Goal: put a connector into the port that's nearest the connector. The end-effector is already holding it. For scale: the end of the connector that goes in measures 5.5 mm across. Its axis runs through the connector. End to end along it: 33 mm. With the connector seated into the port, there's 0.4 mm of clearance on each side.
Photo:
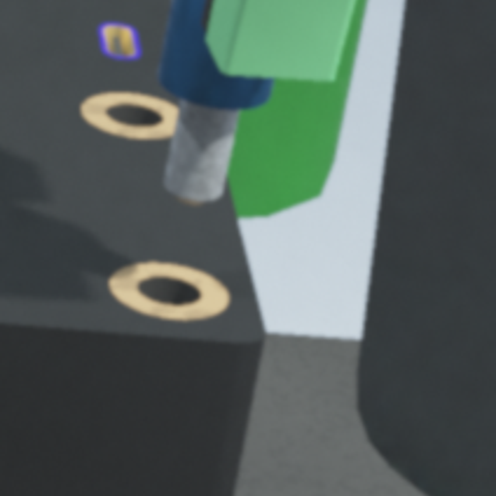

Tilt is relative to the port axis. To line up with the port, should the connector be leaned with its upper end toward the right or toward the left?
Its upper end should be leaned toward the left.

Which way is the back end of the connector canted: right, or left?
It's canted right.

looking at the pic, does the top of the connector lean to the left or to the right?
right
